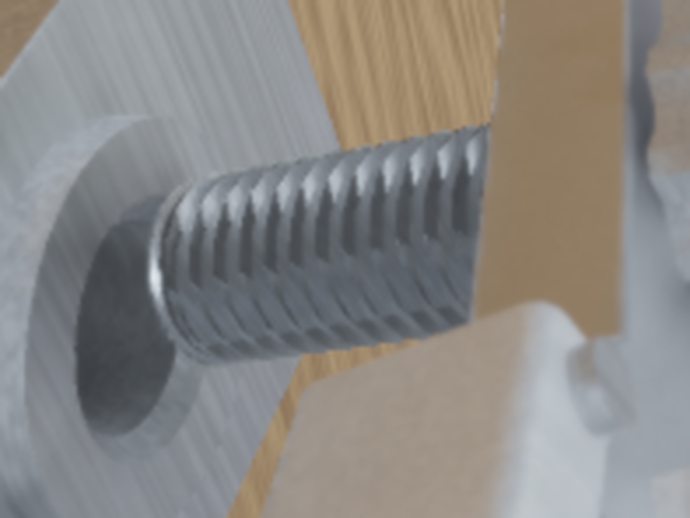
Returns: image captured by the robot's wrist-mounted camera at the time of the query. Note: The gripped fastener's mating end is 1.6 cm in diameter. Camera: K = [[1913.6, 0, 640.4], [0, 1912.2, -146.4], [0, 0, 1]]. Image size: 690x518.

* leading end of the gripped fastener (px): (207, 270)
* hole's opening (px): (148, 327)
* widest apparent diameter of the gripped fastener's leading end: 175 px
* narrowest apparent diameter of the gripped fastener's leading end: 117 px
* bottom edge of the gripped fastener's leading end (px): (208, 359)
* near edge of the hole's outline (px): (90, 325)
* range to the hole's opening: 16.7 cm
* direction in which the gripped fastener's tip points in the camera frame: [-0.86, 0.22, 0.45]
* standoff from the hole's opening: 3.0 mm
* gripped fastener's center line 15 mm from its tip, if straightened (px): (372, 278)
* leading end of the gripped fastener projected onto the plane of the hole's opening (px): (175, 269)
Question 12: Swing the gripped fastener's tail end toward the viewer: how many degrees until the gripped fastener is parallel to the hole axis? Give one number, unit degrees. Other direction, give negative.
-13.4
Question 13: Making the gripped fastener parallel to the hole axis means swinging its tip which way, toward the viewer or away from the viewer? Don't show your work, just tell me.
toward
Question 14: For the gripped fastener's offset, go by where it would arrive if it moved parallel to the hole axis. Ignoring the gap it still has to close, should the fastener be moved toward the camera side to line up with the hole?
Yes
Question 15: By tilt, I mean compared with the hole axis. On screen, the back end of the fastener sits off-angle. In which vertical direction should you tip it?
Down
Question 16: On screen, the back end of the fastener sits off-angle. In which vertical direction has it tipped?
Up
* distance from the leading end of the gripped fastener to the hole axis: 5.9 mm
